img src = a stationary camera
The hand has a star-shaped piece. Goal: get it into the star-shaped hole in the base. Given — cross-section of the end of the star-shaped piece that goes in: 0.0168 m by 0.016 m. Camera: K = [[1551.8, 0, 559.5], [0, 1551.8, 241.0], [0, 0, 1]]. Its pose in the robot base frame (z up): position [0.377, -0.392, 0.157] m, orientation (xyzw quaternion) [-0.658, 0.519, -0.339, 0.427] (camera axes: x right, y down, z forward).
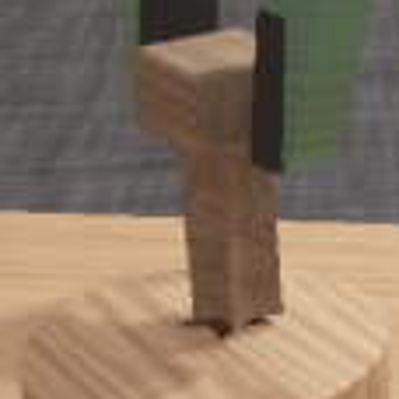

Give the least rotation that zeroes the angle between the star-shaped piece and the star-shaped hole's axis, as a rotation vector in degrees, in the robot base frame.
[0, 0, 0]

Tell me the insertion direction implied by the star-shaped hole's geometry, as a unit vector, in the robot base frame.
[0.00, 0.00, -1.00]

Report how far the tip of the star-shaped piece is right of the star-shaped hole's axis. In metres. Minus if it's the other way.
0.0025

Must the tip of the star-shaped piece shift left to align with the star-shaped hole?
yes

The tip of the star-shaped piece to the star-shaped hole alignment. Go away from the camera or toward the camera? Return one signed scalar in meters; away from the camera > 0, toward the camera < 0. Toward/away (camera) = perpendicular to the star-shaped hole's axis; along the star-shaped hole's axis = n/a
0.0020

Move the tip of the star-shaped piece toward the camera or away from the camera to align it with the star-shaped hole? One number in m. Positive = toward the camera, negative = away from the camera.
-0.0020
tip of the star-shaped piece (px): (240, 309)
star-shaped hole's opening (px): (227, 317)
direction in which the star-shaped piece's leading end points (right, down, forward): [-0.01, 0.91, 0.40]
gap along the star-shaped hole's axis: 0.0024 m
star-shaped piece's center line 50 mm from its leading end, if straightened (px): (217, 57)
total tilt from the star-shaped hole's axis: 0 degrees
